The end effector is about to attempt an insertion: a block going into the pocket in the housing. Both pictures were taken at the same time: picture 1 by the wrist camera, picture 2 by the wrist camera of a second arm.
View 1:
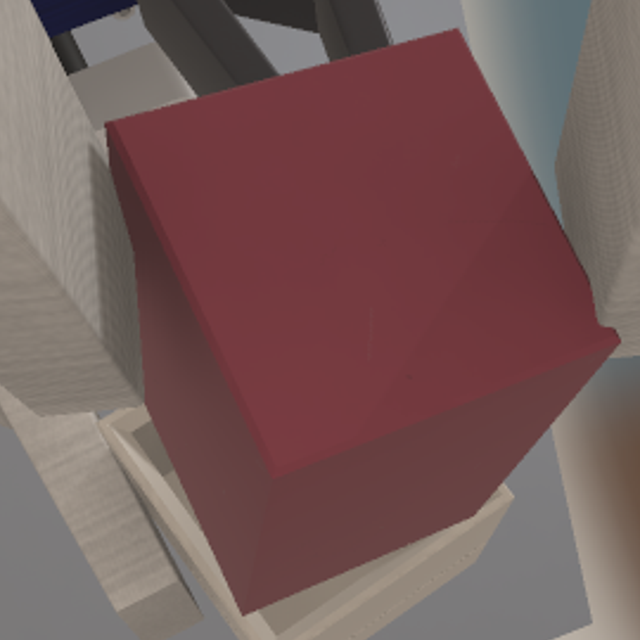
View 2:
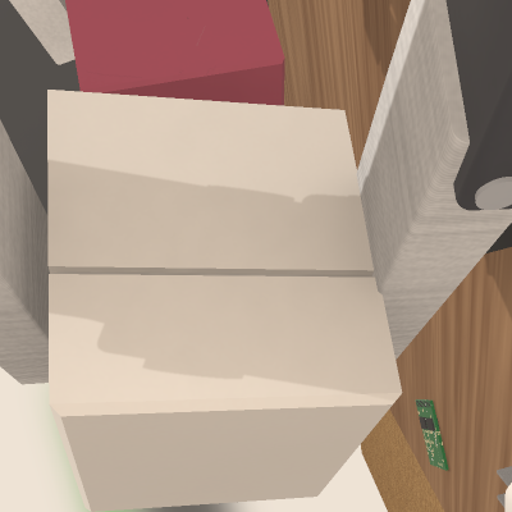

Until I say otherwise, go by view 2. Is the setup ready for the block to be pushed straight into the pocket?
No. Tilt the block's rear end 6° right, pivoting on its tip. Roll it 10° counterclockwise, as seen from its rear end. Shift the block 1.3 mm left and 2.5 mm closer to the camera. Then slide it straight in.
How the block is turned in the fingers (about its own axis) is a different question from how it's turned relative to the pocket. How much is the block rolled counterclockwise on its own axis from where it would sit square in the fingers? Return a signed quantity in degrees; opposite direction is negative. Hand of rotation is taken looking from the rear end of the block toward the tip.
+19
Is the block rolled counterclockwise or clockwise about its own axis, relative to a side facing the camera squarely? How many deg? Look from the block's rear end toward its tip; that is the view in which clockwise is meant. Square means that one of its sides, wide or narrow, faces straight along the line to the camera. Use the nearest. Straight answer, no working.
counterclockwise, 4°
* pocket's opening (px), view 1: [309, 460]
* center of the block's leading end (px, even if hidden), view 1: [308, 453]
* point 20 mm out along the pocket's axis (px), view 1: [307, 416]
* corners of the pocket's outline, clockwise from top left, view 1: [128, 428], [340, 298], [483, 491], [275, 634]
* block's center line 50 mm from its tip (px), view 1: [356, 289]
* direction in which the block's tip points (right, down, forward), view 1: [-0.26, 0.26, 0.93]
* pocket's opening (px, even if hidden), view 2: [194, 203]
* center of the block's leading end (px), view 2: [196, 158]
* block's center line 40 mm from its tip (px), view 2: [161, 12]
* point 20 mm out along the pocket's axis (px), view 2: [185, 117]
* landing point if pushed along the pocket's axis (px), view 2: [202, 213]
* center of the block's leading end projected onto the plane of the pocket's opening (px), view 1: [309, 479]
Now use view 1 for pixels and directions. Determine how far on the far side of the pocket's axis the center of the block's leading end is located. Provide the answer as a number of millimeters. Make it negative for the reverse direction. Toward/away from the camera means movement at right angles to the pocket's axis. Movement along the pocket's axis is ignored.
-2.8
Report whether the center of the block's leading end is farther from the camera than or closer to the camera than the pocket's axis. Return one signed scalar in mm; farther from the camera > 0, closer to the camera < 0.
-2.8
